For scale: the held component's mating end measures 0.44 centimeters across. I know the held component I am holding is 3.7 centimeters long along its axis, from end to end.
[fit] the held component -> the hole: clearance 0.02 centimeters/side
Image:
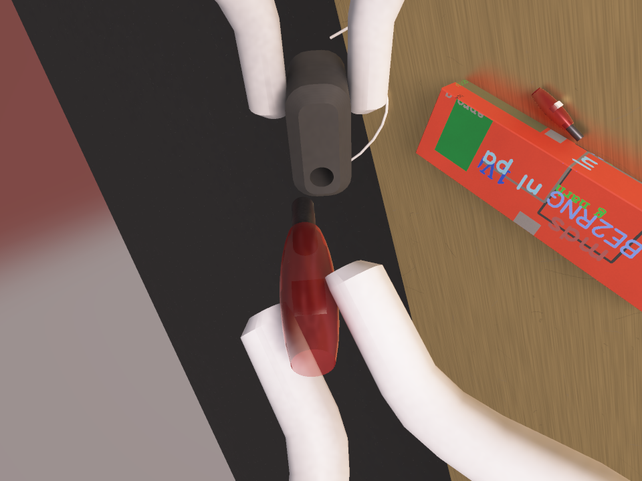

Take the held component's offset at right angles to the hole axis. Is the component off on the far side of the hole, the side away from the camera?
Yes
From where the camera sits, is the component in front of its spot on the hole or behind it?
behind
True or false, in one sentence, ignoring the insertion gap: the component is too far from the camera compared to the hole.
True, it is too far from the camera.
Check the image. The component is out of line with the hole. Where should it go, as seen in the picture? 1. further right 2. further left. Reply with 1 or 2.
1
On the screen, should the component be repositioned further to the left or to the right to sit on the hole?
It should be repositioned further to the right.
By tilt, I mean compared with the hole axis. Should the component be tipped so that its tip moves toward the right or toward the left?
Its tip should move toward the right.
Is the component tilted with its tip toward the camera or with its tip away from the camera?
It's tilted 5° with its tip away from the camera.
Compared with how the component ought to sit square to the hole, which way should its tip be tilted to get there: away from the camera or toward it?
Toward it
